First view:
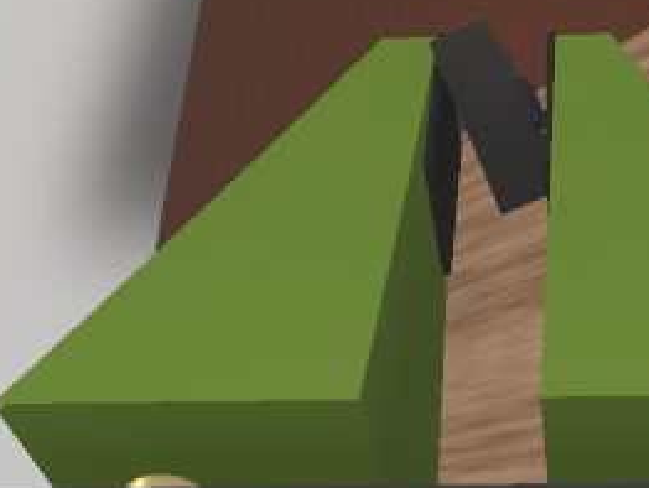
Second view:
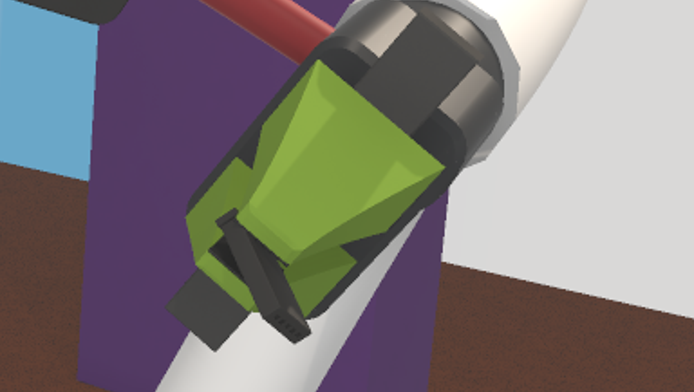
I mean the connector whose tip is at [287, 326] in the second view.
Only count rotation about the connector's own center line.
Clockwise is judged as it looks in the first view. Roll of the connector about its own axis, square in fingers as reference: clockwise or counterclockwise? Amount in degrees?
Counterclockwise, 22°
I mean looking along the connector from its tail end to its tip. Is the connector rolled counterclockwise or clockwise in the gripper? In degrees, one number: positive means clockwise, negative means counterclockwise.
-22
